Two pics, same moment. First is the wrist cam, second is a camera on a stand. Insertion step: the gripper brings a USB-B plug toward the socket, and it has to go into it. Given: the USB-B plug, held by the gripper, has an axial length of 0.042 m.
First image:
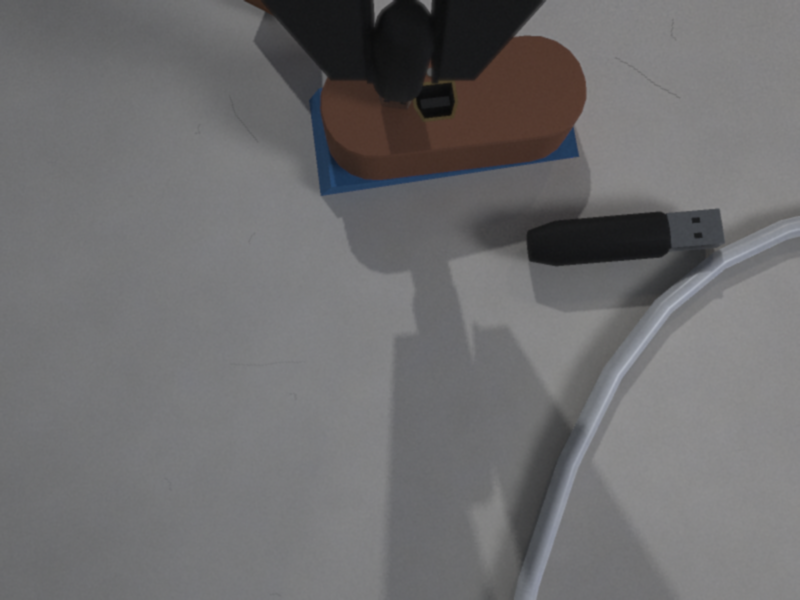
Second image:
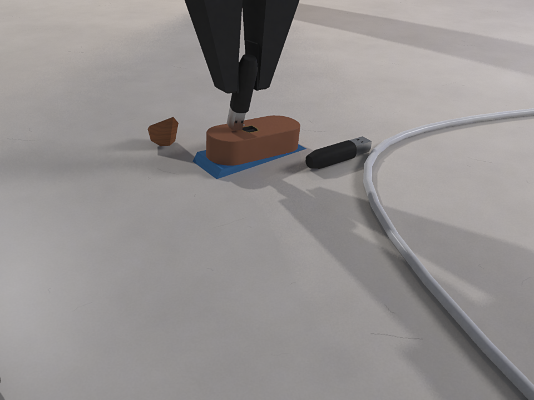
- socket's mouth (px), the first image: (435, 100)
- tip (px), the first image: (396, 91)
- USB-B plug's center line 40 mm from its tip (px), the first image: (405, 27)
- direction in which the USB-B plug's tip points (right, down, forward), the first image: [-0.04, -0.06, 1.00]
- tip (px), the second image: (235, 126)
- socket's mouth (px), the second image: (249, 129)
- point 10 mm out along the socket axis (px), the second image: (250, 112)
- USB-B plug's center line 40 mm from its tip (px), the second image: (248, 61)
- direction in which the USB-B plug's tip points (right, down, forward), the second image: [-0.21, 0.75, 0.63]
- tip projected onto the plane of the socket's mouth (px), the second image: (235, 130)
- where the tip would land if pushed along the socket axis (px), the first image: (396, 96)
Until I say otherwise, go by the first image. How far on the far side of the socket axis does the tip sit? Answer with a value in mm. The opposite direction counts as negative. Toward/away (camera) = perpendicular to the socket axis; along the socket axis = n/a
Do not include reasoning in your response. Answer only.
0.2
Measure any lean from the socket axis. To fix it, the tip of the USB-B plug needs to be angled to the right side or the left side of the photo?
It needs to be angled to the right side.
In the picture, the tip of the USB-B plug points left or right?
left
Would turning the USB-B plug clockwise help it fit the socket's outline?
No.
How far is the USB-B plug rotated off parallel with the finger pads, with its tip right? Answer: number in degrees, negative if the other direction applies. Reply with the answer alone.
-3
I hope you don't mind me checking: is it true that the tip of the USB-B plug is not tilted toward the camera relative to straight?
Yes
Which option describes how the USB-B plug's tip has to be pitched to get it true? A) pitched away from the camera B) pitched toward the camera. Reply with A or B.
B
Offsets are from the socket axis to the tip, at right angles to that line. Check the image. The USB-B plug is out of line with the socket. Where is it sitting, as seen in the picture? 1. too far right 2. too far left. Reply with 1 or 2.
2
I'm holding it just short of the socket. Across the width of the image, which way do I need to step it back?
To the right.
